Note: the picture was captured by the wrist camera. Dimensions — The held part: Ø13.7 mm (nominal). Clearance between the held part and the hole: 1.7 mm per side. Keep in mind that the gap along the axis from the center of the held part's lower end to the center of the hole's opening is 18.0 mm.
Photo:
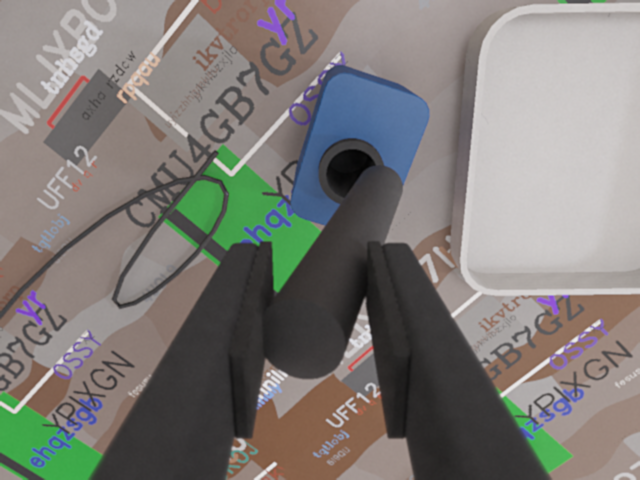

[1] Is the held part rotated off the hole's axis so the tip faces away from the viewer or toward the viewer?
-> away
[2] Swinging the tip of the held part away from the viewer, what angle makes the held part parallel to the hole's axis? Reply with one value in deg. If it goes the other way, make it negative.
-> -5.0
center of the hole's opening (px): [351, 174]
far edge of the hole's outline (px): [359, 197]
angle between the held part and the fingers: 13.9°
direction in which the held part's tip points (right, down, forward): [0.24, -0.35, 0.91]
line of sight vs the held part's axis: 16.9°
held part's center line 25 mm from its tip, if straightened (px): [390, 215]
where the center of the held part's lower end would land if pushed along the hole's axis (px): [374, 172]
